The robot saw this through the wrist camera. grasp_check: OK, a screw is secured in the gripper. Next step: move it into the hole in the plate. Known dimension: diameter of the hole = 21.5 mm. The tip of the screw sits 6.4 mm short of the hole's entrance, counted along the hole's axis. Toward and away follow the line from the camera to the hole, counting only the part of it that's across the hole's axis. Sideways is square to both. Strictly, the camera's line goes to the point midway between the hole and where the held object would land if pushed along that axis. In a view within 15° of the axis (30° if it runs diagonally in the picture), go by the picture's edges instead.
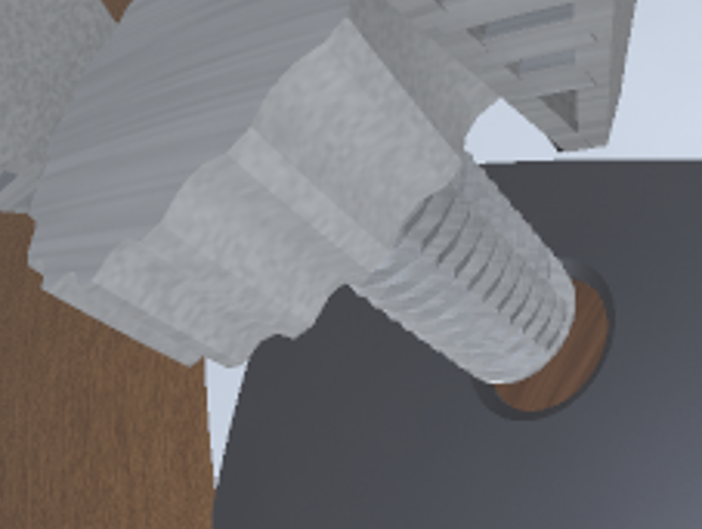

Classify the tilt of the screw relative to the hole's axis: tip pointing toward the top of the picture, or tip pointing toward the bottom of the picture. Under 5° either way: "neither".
neither
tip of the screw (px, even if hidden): x=516, y=319
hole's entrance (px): x=538, y=336
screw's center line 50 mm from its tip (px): x=287, y=99
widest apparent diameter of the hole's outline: 148 px
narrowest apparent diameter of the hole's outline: 111 px
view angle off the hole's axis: 38°
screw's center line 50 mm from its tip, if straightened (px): x=271, y=112
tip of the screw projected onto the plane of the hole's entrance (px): x=537, y=336
